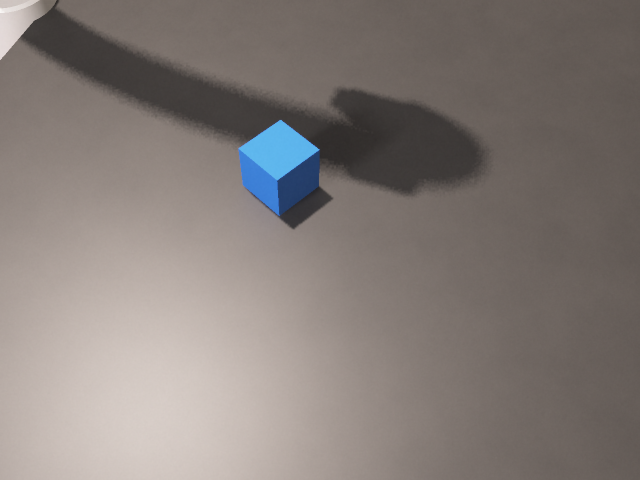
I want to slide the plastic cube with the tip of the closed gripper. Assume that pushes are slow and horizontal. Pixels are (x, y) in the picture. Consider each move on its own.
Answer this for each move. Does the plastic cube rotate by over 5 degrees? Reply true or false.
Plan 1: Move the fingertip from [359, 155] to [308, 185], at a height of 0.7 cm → true
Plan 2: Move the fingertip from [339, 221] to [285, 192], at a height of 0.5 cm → true
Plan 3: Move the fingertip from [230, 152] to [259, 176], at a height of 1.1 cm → true
